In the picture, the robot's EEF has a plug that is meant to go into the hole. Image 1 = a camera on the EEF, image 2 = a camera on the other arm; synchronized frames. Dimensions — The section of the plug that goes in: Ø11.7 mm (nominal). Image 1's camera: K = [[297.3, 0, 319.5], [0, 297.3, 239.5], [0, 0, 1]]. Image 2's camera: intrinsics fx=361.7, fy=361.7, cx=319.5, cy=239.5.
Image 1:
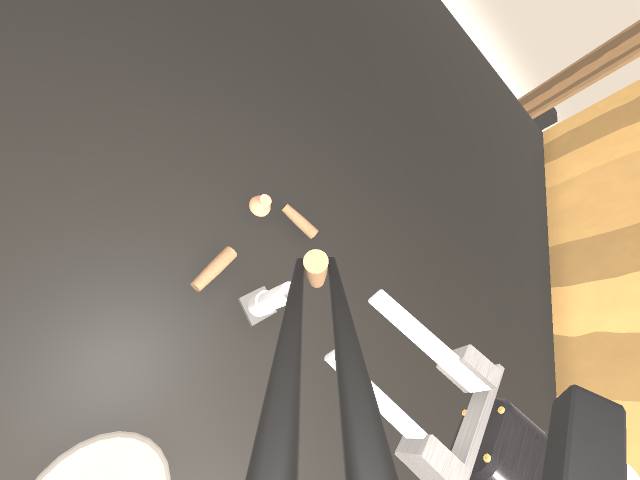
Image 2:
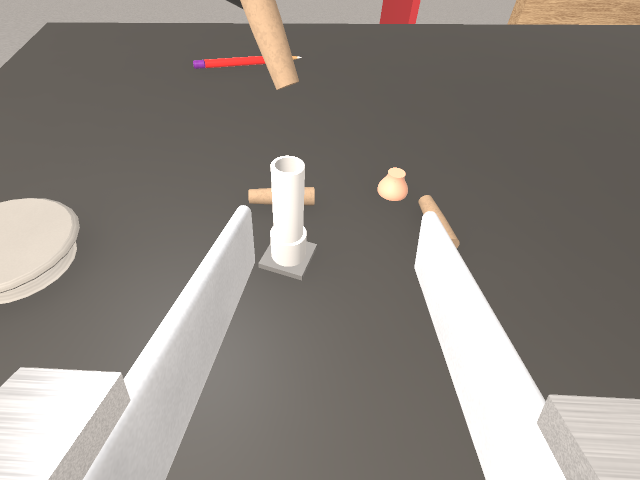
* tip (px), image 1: (316, 280)
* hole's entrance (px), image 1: (290, 292)
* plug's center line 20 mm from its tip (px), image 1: (316, 272)
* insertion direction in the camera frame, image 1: [-0.54, 0.32, 0.78]
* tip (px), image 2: (287, 85)
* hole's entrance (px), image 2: (287, 164)
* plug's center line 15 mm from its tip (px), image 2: (273, 44)
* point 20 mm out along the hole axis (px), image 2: (287, 124)
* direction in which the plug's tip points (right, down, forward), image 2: [0.33, 0.88, 0.35]
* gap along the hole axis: 35.9 mm
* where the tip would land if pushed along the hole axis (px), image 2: (288, 164)
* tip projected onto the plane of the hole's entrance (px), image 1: (290, 291)

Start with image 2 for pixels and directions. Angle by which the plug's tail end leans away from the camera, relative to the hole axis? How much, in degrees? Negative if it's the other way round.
26

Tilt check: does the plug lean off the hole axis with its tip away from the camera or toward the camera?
toward

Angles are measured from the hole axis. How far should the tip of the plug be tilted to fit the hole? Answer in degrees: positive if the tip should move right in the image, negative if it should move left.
-21°

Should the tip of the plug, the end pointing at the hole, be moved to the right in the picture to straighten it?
No
